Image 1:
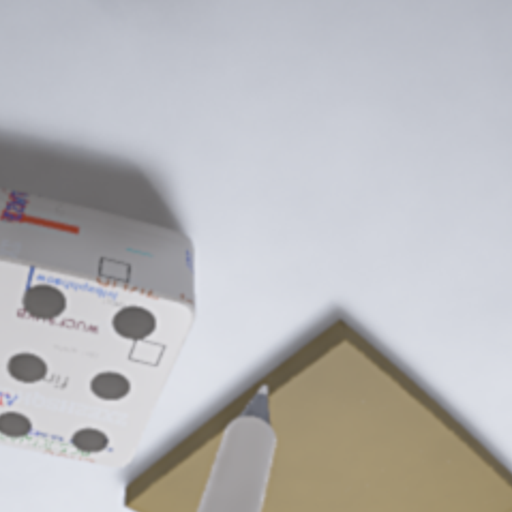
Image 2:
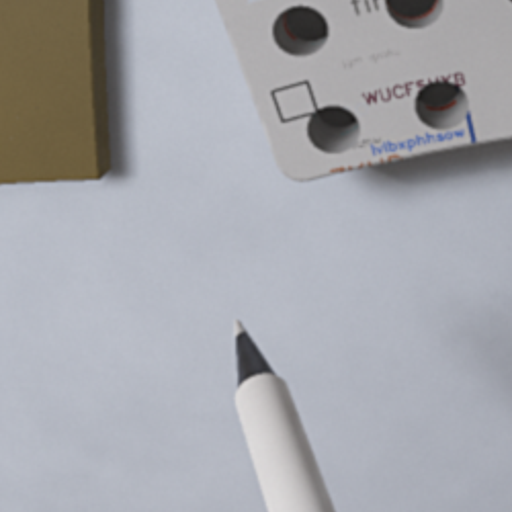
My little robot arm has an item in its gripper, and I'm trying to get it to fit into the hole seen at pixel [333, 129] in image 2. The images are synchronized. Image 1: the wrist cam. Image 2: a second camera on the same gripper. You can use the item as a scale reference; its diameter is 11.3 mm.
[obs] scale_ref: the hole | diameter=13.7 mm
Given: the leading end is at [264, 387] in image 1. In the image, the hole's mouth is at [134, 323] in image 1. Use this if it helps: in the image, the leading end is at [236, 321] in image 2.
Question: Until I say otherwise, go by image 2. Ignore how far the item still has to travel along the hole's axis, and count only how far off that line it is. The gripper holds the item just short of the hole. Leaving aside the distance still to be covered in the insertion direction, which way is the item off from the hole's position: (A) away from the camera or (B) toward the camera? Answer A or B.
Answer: A
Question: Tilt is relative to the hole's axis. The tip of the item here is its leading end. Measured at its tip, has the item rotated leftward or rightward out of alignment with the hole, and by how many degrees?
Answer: Leftward, 21°
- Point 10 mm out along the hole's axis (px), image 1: [132, 343]
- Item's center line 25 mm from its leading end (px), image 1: [251, 435]
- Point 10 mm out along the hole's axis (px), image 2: [330, 139]
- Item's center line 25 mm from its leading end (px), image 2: [260, 389]
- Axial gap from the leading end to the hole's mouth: 45 mm
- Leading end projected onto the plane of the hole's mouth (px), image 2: [264, 241]
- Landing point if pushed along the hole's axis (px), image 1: [252, 282]
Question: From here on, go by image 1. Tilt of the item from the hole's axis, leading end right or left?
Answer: Right
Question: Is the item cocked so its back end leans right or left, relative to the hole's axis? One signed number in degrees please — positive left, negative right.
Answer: 12
